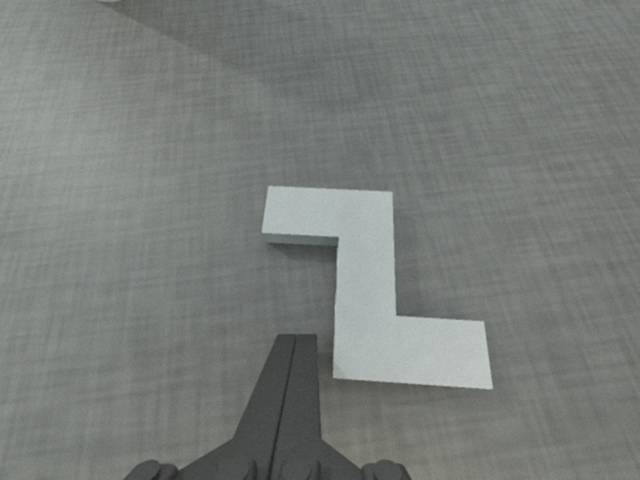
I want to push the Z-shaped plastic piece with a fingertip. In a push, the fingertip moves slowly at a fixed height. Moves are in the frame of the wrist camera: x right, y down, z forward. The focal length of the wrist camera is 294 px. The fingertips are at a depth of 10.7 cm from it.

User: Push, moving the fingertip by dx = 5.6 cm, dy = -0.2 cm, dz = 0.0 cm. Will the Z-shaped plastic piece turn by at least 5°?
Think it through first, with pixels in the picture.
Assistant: The push goes from (297, 353) to (451, 347).
In the picture, it goes mostly right.
The center of mass is at (364, 277).
The push's line passes below the center of mass.
Pushing right, below the center of mass, turns it counterclockwise.
Answer: Yes.

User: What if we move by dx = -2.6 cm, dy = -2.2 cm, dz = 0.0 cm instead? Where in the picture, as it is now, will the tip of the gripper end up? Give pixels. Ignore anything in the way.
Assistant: (225, 293)

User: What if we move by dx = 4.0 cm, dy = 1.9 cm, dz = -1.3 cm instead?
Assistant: (419, 428)

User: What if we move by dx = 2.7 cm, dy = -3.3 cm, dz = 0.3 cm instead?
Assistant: (370, 263)
